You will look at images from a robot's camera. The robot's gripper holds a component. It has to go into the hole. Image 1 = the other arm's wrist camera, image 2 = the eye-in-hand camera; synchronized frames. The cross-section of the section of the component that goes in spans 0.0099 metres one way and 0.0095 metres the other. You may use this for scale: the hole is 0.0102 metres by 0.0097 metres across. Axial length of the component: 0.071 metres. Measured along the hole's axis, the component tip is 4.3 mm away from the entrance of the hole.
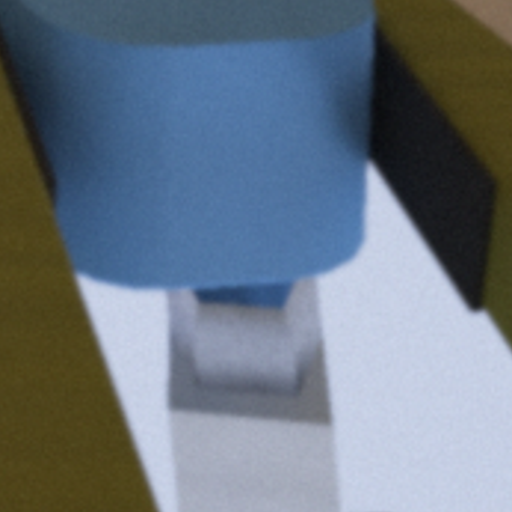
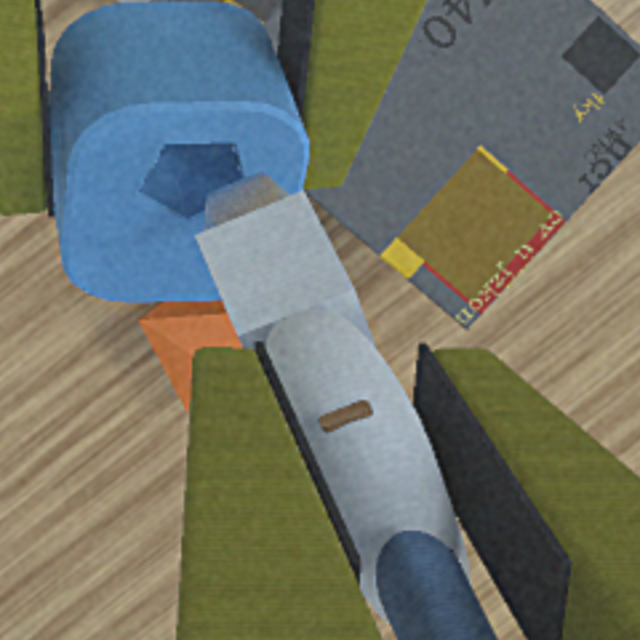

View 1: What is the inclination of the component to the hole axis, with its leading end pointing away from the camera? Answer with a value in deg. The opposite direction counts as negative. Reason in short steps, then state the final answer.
Leading end at x=238, y=268
10 mm back along its center line: x=250, y=399
If it were straight, that would be at x=233, y=406
The difference has a component of 9.7 px farther from the camera
At about 9.59 px/mm, that's 9.7 / 9.59 = 1.0 mm
Its back end leans asin(1.0 / 10) = 6° that way, so its leading end points closer to the camera
Answer: -6

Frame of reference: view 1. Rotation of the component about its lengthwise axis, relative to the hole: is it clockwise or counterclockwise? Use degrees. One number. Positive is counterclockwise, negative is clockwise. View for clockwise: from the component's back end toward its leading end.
24

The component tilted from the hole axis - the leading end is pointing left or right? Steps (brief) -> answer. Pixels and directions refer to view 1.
Leading end at x=238, y=268
10 mm back along its center line: x=250, y=399
If it were straight, that would be at x=233, y=406
The difference has a component of 16.6 px right
At about 15.89 px/mm, that's 16.6 / 15.89 = 1.0 mm
Its back end leans asin(1.0 / 10) = 6° that way, so its leading end points left
Answer: Left
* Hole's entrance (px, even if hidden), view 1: x=183, y=206
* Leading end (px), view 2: x=243, y=206
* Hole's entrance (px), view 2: x=194, y=179
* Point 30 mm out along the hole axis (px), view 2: x=266, y=447
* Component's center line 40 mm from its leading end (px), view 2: x=437, y=619
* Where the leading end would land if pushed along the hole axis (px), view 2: x=234, y=174
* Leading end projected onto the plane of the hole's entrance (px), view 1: x=240, y=208
